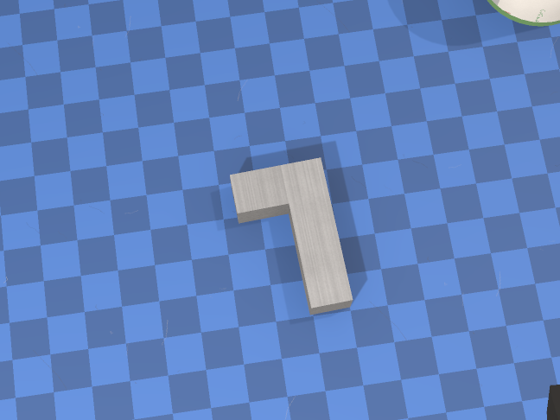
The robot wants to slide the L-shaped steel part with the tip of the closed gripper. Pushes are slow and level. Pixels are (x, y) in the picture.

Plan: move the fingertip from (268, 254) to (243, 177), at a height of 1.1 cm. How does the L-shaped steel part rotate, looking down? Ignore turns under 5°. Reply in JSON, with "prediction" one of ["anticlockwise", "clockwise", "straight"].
{"prediction": "clockwise"}
